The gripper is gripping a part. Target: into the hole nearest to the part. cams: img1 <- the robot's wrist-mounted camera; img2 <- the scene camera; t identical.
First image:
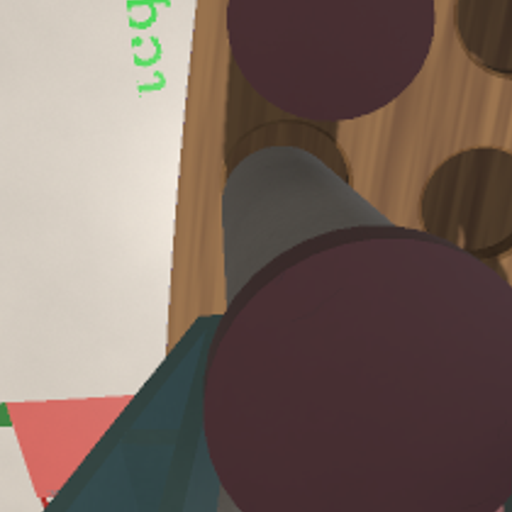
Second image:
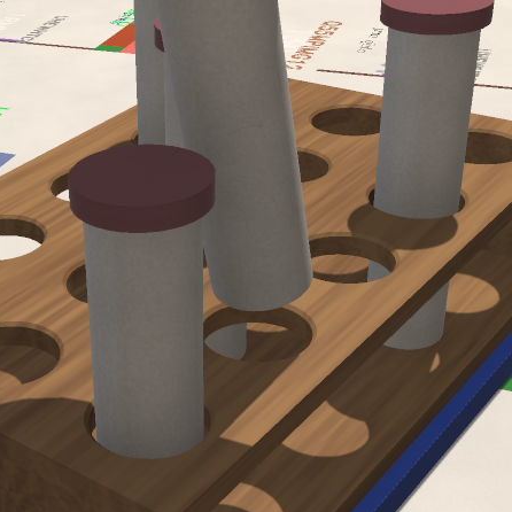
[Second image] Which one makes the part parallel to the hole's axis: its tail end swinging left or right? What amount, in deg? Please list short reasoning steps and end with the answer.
Tip at (262, 282)
50 mm back along its center line: (230, 88)
If it were straight, that would be at (268, 70)
The difference has a component of 36.7 px left
At about 5.06 px/mm, that's 36.7 / 5.06 = 7.3 mm
Its tail end leans asin(7.3 / 50) = 8° that way, so its tip points right
=> right, 8°

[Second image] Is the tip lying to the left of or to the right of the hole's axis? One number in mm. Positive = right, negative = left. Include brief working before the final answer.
Tip at (262, 282), hole at (256, 328)
Gap along the axis ≈ 13.1 mm
Pushed straight in, it lands at (260, 330)
Its miss has a component of 4.6 px right
Scale that way ≈ 4.4 px/mm
Offset = 4.6 / 4.4 = 1.0 mm
=> 1.0

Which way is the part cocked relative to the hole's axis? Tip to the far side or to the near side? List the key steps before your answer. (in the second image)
If it were straight, the part would be seen about 60° from end-on
It's seen about 52° from end-on
Its tail end leans 60 - 52 = 8° to the near side, so its tip points to the far side
=> far side

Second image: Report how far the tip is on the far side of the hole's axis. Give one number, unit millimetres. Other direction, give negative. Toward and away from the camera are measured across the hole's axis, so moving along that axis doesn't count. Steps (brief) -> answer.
The second image: tip at (262, 282), hole at (256, 328)
The first image: tip at (280, 204), hole at (286, 184)
Let g be the gap along the axis, d the offset away from the second image's camera, and s the offset to the right in the second image
s ≈ 1.0 mm
In the second image it looks 10.5 mm out along the axis: 0.84 g + 0.54 d = 10.5
In the first image it looks 3.8 mm out along the axis: 0.32 g + 0.88 d + 0.36 s = 3.8
Solving: g = 13.0 mm, d = -0.8 mm
=> -0.8
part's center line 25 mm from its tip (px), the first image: (292, 228)
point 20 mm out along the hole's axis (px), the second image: (258, 253)
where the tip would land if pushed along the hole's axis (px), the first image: (280, 182)
